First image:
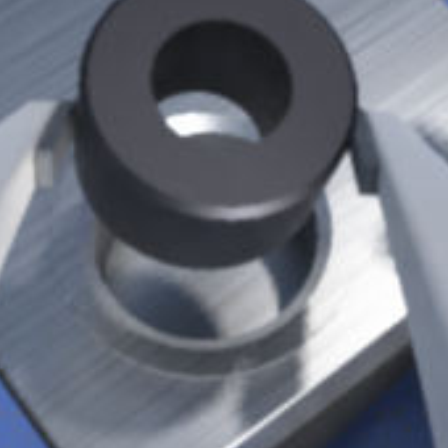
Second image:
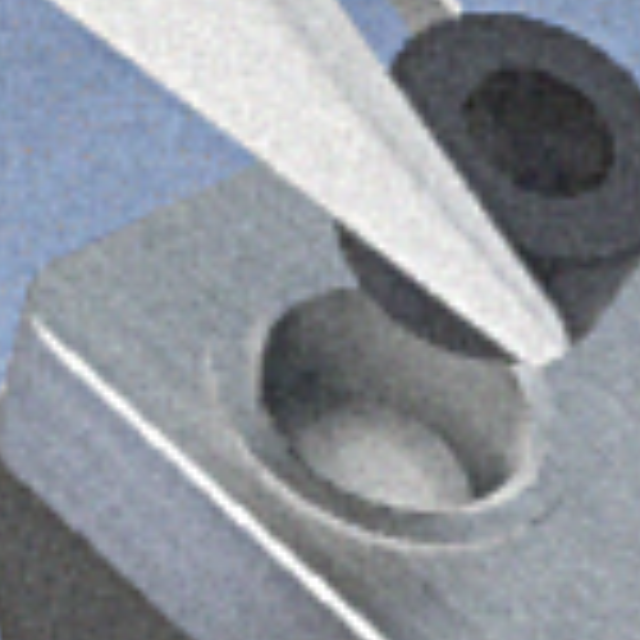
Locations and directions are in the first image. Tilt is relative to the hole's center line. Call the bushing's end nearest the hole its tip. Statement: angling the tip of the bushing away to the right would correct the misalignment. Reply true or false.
true

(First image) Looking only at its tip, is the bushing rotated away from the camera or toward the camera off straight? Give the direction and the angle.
Away from the camera, 3.2°

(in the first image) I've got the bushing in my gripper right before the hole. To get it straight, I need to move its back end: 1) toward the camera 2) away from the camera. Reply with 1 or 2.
2

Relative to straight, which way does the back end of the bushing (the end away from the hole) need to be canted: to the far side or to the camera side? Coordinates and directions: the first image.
Far side
